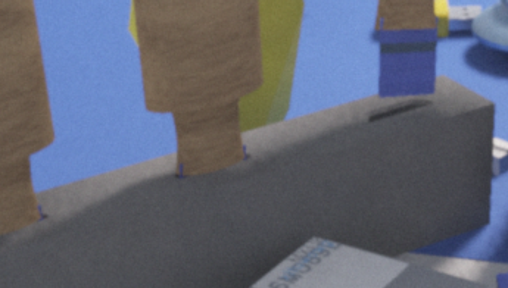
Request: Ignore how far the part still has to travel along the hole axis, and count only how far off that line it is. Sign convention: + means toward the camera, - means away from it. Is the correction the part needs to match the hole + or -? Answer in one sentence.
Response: The correction is -.

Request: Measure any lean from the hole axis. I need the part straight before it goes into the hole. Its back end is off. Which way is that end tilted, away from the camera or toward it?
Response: Away from the camera.

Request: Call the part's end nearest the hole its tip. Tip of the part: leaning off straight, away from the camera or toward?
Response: Toward

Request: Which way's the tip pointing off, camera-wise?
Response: Toward the camera.

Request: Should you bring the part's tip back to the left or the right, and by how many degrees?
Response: The right, 2°

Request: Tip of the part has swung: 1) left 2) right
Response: 1

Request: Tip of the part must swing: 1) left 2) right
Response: 2

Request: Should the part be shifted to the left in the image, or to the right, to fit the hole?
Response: It should be shifted to the left.

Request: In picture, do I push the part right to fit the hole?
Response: No

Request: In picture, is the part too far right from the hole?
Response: Yes
